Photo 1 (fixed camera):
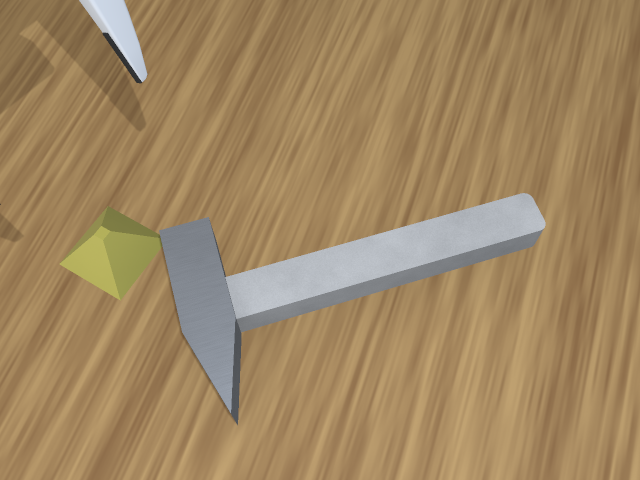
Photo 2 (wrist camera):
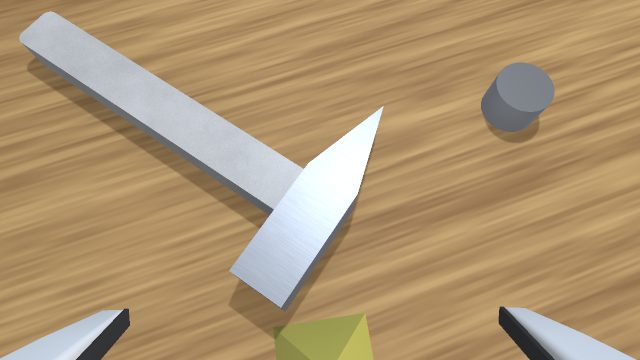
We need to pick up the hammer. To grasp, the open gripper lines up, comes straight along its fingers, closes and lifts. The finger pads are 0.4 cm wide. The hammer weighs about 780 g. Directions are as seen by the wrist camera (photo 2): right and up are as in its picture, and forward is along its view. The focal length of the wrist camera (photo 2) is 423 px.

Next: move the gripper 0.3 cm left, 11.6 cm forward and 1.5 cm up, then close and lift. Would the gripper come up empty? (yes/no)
yes

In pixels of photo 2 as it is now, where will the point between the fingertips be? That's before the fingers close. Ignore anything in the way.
(311, 213)
